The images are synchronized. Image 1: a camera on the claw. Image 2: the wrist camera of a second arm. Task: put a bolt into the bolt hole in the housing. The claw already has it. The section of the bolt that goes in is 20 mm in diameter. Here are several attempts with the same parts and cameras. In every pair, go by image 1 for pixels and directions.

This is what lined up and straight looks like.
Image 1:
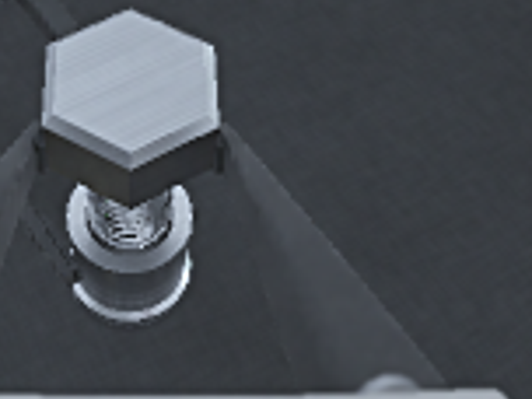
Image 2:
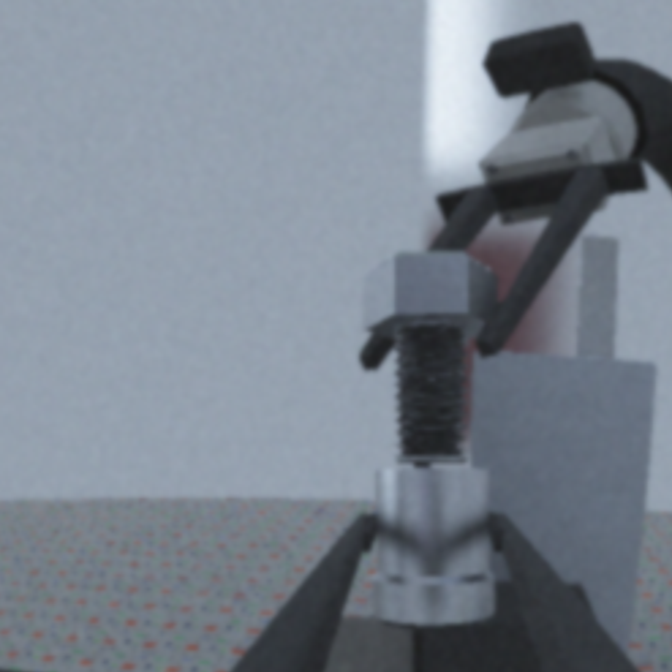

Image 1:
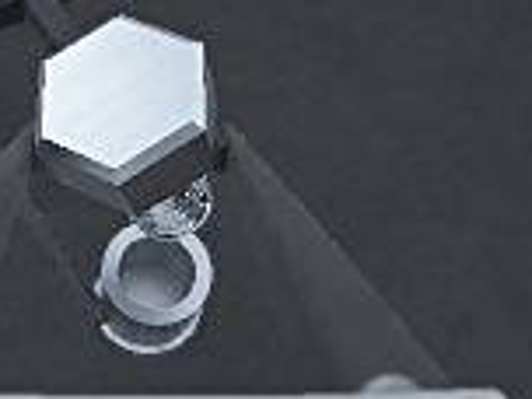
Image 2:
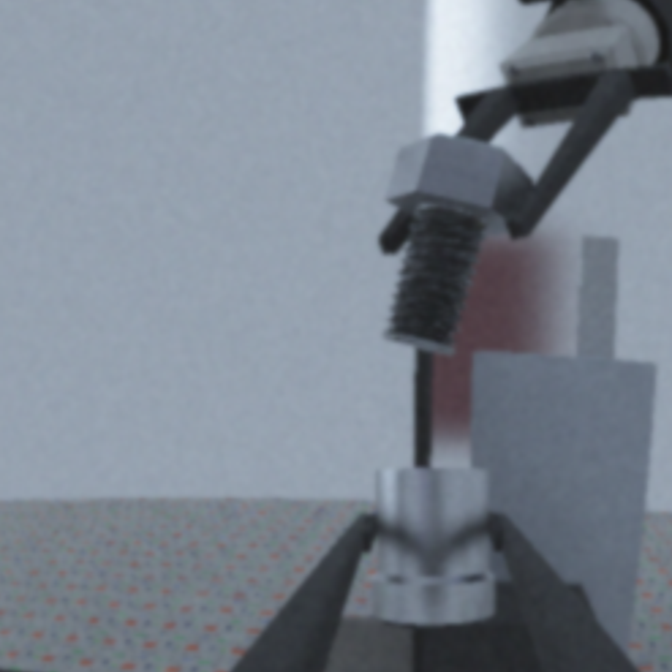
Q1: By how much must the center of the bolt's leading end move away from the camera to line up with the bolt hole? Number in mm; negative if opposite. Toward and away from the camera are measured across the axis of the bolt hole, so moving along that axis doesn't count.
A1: -6.3
